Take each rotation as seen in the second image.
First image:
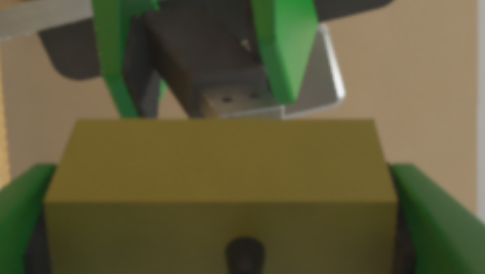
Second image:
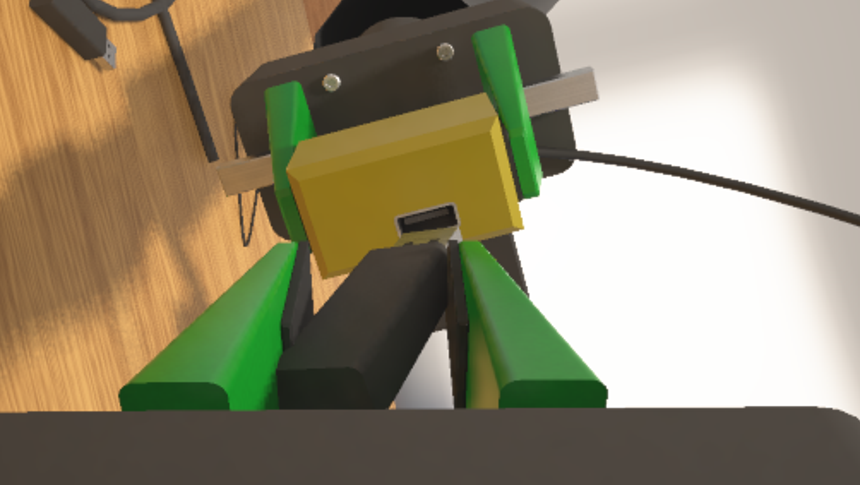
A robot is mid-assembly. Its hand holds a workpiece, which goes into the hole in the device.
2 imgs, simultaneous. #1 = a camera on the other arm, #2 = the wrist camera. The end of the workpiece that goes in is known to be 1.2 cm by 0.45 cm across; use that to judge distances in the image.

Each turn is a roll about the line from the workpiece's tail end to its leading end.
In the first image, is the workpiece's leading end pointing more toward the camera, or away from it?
toward
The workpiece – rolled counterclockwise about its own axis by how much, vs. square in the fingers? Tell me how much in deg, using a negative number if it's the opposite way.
17
